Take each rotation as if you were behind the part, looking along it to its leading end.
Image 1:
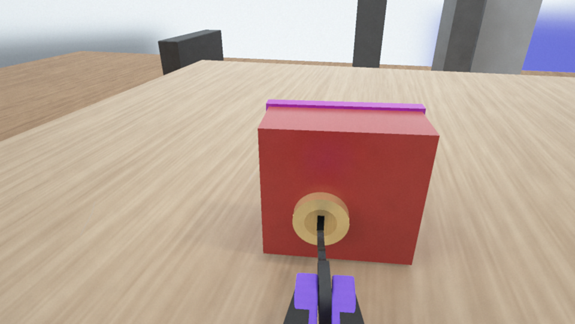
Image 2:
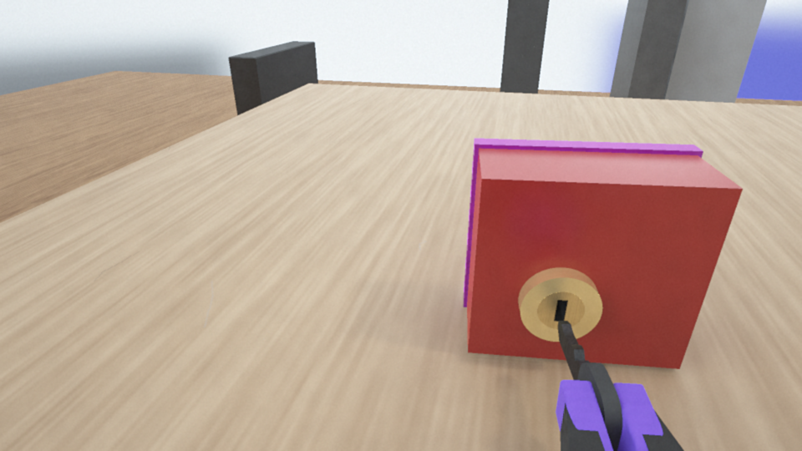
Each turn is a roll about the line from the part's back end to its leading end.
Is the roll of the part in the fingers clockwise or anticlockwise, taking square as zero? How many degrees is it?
0.0 degrees
